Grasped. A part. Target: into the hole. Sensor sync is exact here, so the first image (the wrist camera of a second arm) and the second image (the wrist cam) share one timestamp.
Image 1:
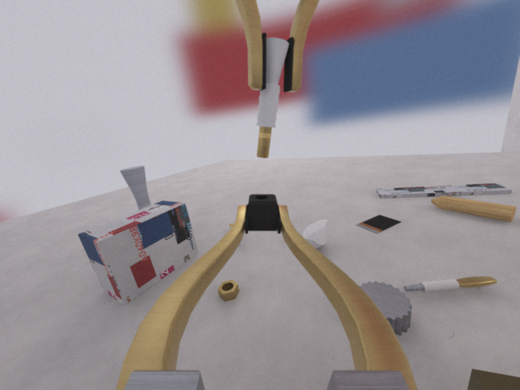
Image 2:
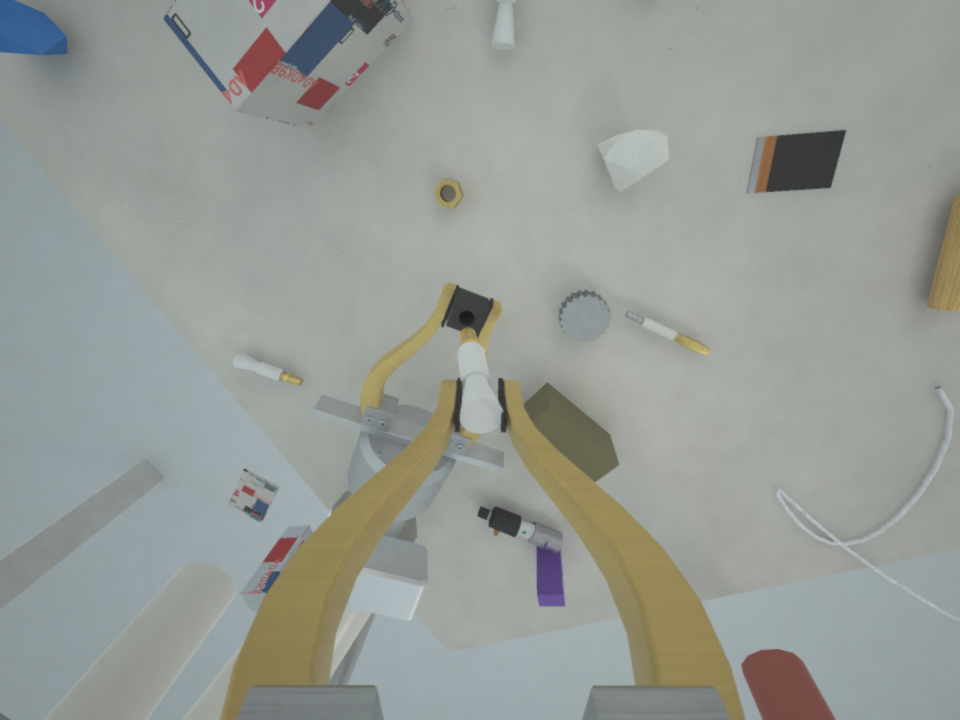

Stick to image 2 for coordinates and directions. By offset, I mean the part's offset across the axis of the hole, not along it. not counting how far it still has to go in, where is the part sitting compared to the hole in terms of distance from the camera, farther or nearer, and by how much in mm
nearer, 2.0 mm

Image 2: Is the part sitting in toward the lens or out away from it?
in

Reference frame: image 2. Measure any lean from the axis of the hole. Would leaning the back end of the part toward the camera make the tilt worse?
No

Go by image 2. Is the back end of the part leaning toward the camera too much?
No

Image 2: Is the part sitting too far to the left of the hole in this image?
No

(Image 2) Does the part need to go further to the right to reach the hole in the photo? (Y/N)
N

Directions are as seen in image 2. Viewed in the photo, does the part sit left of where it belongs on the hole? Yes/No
No

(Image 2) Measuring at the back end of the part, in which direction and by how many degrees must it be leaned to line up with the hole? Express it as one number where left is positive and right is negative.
+6°
